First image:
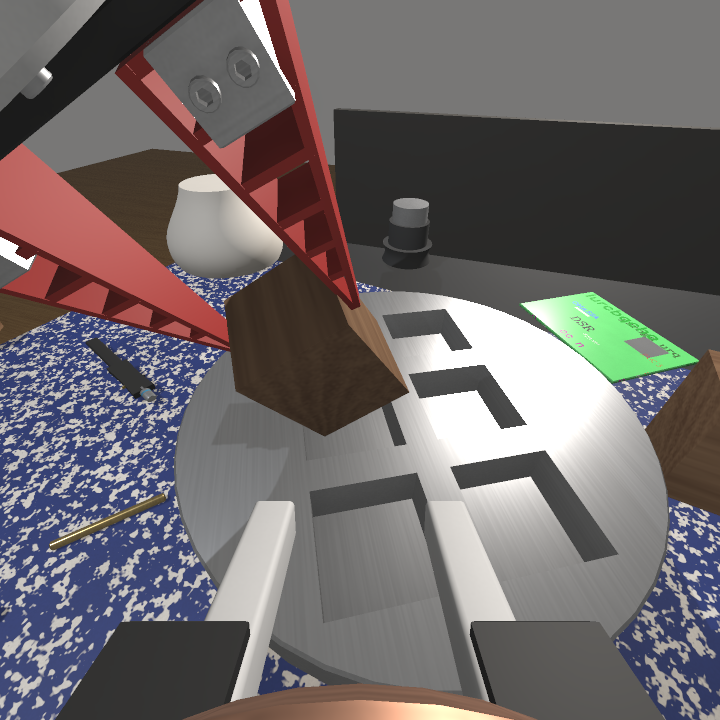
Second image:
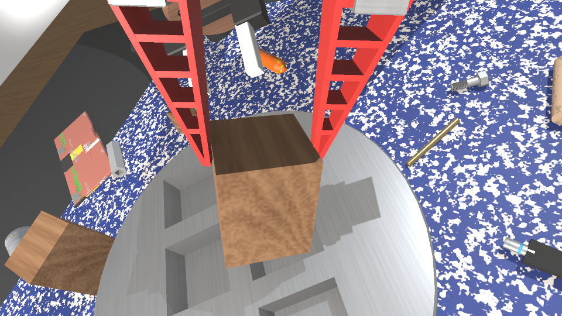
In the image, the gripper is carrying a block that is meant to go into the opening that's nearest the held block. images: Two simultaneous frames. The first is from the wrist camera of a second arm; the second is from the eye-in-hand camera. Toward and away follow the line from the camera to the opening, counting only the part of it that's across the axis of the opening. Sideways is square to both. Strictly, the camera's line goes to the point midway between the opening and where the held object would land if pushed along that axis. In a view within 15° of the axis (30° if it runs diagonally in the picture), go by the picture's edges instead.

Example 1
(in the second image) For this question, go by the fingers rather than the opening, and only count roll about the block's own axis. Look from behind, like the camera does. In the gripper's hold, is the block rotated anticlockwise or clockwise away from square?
It's rotated anticlockwise by 12 degrees.
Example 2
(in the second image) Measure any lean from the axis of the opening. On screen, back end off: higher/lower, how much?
Higher, 33°
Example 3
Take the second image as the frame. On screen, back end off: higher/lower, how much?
Higher, 33°
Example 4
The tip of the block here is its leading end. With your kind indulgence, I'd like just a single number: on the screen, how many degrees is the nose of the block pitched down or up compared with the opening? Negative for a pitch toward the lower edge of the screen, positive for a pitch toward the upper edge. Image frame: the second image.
-33°
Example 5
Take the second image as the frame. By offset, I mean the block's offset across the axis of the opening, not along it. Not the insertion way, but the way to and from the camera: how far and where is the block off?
2.7 mm too close to the camera
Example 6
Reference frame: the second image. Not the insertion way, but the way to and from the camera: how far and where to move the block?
2.7 mm farther from the camera
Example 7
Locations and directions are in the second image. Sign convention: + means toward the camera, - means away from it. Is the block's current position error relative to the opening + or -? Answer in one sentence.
The error is +.
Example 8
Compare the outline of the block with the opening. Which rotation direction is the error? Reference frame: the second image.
Counterclockwise
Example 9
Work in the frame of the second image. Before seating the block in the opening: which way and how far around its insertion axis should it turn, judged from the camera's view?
clockwise 3°
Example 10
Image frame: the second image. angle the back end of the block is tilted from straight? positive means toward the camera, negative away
+5°
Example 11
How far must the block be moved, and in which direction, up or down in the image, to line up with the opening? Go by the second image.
5.2 mm up
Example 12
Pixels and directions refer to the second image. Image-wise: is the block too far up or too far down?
Too far down
